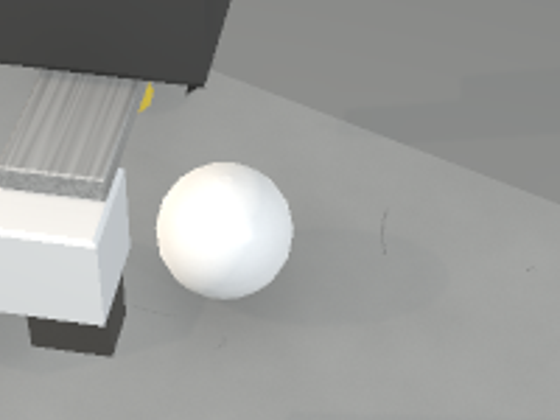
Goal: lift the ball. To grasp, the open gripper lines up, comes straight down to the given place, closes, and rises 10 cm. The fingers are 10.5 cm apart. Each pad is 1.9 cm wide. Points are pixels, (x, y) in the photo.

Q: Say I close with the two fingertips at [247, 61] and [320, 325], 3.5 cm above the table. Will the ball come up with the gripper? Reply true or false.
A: false
